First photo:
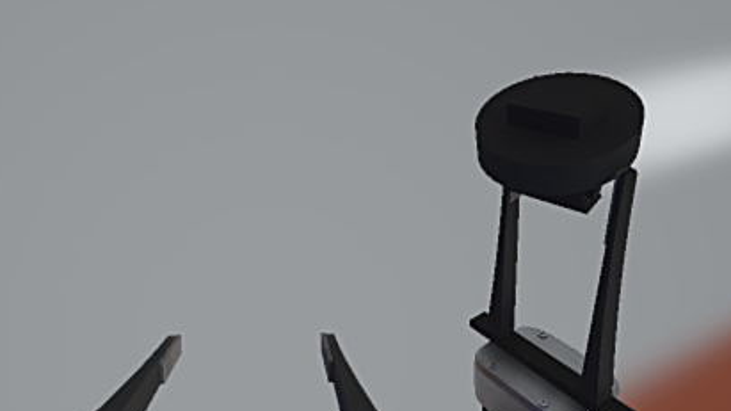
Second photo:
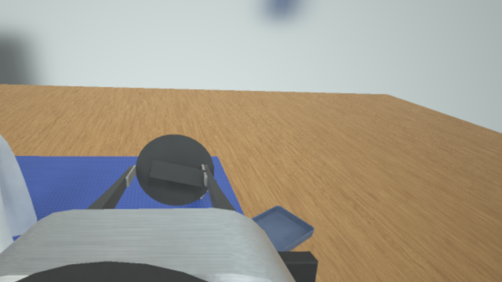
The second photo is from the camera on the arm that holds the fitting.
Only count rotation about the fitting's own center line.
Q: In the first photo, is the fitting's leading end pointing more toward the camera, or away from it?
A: Toward
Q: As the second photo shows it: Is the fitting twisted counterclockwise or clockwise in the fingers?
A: Clockwise
